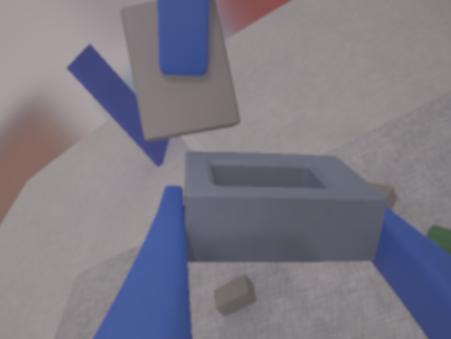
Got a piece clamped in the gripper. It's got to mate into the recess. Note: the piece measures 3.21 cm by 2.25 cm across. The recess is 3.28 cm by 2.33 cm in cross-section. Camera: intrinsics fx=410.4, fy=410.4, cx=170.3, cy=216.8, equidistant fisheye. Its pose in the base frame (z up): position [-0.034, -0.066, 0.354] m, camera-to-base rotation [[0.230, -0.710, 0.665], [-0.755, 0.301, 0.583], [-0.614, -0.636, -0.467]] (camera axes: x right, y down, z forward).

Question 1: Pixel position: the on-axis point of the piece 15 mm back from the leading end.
(184, 91)
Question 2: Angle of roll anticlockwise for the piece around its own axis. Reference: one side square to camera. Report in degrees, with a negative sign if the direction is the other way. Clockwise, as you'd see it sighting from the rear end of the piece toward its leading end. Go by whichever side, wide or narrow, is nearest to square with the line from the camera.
2
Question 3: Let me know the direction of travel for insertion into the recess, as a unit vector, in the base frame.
[-0.38, 0.51, -0.77]
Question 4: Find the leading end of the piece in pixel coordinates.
(192, 133)
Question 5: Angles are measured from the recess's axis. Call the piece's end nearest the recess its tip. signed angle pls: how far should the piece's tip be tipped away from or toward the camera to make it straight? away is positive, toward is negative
+13°
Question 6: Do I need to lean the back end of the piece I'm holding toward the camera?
Yes.
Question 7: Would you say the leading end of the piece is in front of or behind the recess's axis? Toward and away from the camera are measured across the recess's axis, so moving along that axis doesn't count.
behind
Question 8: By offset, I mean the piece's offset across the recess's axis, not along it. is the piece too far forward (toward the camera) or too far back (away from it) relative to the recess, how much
too far back, 23.1 mm
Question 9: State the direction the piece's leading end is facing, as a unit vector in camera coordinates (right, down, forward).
[0.19, 0.97, 0.16]
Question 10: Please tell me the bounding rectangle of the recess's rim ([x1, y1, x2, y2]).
[210, 160, 331, 186]
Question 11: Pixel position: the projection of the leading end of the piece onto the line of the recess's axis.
(269, 153)
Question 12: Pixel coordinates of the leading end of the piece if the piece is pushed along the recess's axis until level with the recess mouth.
(192, 148)
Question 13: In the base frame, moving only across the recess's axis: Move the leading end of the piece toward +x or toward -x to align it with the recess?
-x
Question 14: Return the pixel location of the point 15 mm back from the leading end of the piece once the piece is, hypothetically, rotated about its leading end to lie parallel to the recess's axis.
(193, 90)
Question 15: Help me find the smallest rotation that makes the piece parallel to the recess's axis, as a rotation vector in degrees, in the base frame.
[13, -6, -11]
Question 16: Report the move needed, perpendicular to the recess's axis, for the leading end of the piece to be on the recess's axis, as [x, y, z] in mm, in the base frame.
[-18.8, -26.8, -8.7]
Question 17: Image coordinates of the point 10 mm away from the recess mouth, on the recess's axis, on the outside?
(270, 139)
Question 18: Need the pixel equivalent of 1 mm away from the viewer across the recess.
1.0
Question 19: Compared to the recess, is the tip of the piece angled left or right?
Right.
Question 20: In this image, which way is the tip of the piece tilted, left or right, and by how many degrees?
Right, 13 degrees
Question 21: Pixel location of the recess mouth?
(267, 172)
